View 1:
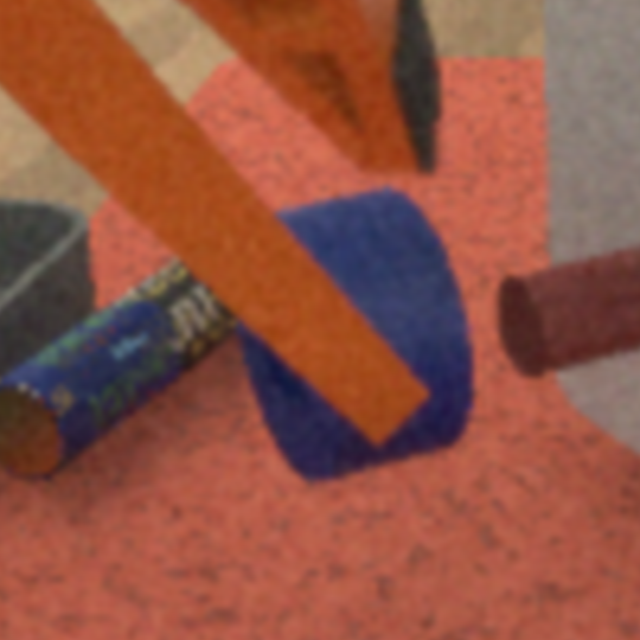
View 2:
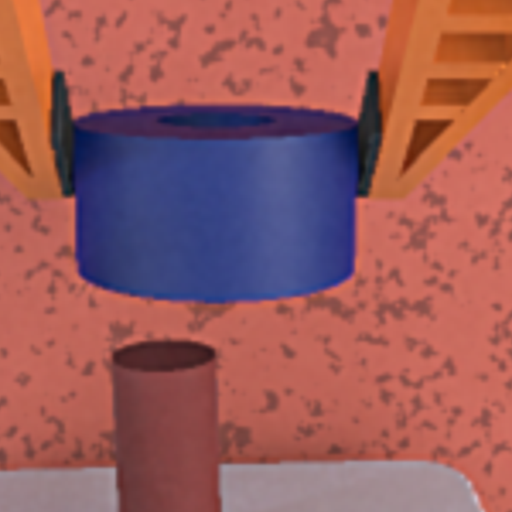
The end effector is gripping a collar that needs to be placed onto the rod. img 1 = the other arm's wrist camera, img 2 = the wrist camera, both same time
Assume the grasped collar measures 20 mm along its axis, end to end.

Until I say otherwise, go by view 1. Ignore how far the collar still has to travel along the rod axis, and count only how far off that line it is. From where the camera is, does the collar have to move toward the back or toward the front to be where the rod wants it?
front
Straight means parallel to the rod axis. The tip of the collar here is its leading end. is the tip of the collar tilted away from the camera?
no
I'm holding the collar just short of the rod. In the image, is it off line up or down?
up
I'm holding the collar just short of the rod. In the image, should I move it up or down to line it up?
down
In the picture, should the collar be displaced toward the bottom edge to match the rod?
Yes
